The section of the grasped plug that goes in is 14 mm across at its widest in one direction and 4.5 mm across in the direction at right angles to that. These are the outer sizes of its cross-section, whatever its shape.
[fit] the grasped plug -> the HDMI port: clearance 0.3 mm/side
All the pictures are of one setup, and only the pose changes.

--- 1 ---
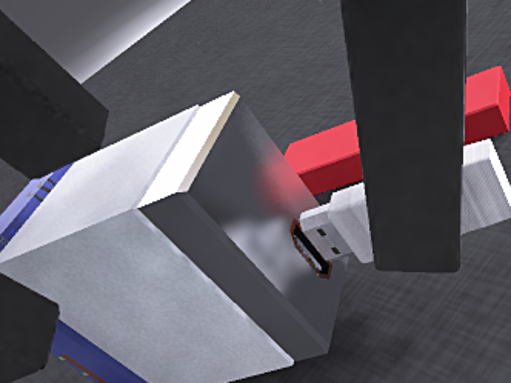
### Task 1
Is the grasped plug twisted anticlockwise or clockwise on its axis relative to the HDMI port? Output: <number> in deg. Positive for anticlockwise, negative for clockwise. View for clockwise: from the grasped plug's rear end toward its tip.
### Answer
0
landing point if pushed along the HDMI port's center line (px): (308, 243)
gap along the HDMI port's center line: 2.1 mm

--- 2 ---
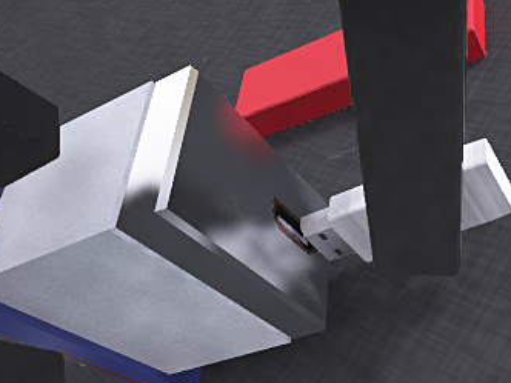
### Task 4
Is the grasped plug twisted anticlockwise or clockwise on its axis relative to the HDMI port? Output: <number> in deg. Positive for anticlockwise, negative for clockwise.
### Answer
-5
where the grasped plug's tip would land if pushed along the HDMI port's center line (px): (310, 244)
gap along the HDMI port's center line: 1.9 mm
